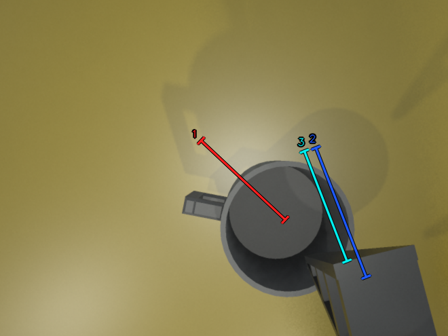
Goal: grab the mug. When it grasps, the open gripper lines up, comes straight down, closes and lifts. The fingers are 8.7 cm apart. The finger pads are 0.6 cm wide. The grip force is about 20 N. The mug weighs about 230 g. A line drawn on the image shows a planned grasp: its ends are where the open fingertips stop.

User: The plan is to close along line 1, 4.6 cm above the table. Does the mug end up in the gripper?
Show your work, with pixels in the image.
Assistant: Open fingertips: [201, 140] and [285, 219]
Way in: clear.
The fingers overlap it by 3.5 cm from their tips.
Width at the pads: 0.3 cm
Once gripped, the pads press on it head-on.
Weight: about 230 g
Center of mass: [272, 215], 3.7 cm horizontally from the middle of where it's gripped
The pads can hold that.
Answer: Yes
